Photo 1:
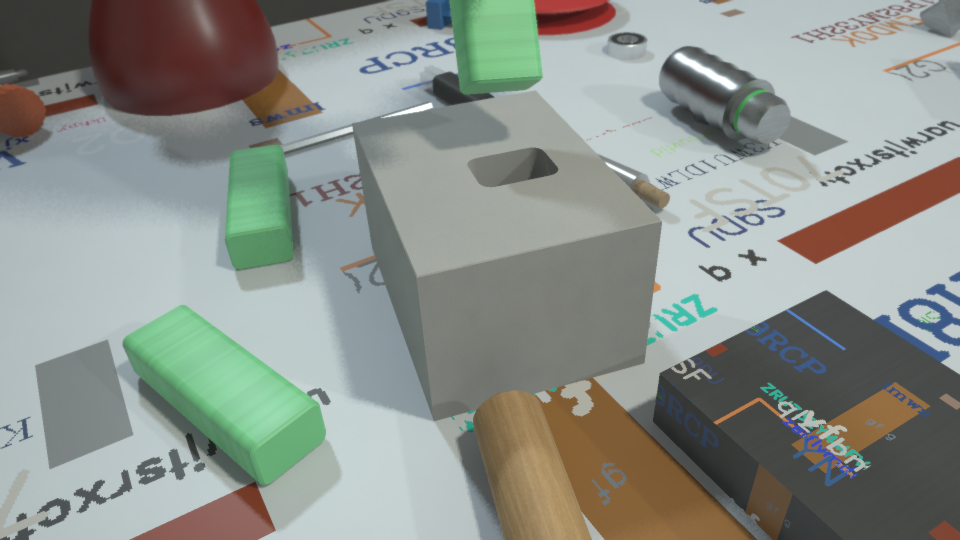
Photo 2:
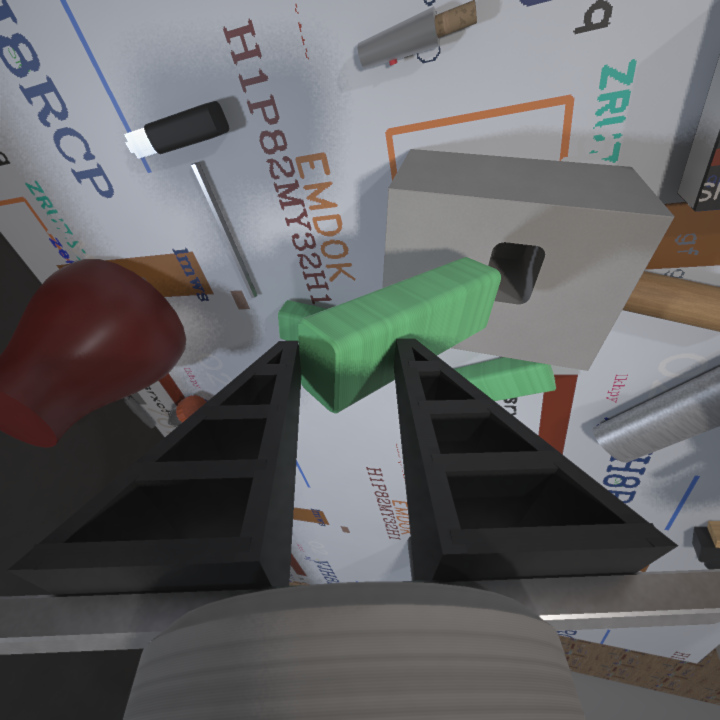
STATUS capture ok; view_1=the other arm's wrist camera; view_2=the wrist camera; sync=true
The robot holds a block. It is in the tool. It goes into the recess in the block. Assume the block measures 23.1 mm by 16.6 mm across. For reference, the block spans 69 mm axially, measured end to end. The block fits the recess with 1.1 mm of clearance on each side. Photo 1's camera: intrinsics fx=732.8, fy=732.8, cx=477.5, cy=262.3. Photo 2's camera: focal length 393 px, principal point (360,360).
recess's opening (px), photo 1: (512,166)
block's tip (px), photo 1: (501,87)
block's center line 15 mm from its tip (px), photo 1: (495,38)
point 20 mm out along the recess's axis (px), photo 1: (511,106)
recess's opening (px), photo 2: (511,274)
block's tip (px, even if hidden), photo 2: (474,293)
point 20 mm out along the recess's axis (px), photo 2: (513,303)
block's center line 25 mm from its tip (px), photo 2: (428,315)
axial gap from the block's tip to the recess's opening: 20 mm
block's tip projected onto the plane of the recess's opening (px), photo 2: (476,265)
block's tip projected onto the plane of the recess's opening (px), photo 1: (503,146)

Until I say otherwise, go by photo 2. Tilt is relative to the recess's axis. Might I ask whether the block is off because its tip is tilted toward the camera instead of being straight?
No

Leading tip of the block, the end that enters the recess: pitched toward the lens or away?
Away

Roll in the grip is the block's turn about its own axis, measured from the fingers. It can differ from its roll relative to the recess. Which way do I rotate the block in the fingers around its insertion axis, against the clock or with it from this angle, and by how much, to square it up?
Against the clock, 5°

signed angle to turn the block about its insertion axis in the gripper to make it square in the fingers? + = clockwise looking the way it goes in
-5°

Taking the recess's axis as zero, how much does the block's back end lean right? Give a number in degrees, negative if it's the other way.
-32

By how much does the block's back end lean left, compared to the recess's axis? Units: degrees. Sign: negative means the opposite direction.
32

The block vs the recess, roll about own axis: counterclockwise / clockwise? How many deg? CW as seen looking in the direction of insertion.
0 degrees

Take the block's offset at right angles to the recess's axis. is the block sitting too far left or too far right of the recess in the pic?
too far left

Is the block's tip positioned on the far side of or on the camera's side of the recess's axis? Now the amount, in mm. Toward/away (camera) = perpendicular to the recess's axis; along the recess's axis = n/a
5 mm to the camera's side

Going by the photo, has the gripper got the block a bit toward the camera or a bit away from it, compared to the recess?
A bit toward the camera, 5 mm.
